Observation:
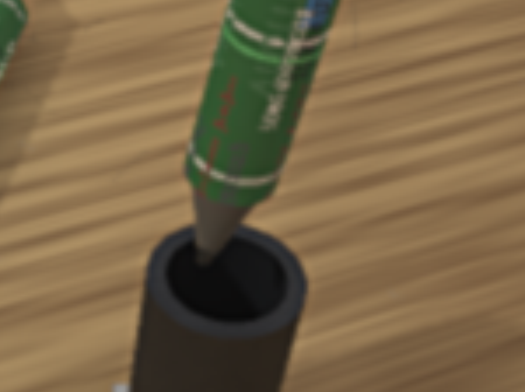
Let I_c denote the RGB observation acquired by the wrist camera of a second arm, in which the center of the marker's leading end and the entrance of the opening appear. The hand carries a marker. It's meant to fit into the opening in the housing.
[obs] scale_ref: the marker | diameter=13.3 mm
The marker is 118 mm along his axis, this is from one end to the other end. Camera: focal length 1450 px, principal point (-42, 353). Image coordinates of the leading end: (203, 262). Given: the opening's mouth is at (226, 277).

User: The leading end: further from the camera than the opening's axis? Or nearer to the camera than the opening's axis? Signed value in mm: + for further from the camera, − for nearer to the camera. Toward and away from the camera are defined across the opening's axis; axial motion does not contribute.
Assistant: -2.8

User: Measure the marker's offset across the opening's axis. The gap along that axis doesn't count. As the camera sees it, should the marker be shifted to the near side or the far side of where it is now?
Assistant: the far side

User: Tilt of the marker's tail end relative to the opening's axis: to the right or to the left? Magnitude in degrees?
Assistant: 4.6° right

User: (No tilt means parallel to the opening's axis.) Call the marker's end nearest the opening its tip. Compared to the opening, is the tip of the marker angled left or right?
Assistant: Left.
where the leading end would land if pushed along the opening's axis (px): (198, 285)
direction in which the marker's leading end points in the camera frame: [-0.09, 0.67, 0.74]
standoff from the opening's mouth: 5.0 mm
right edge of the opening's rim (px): (288, 289)
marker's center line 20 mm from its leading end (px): (234, 160)
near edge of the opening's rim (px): (218, 322)
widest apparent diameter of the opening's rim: 125 px
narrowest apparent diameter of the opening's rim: 88 px

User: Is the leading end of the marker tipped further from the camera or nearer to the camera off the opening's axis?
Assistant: nearer

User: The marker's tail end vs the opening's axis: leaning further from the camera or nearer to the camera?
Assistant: further
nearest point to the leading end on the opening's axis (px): (231, 254)
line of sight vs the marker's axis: 47.8°
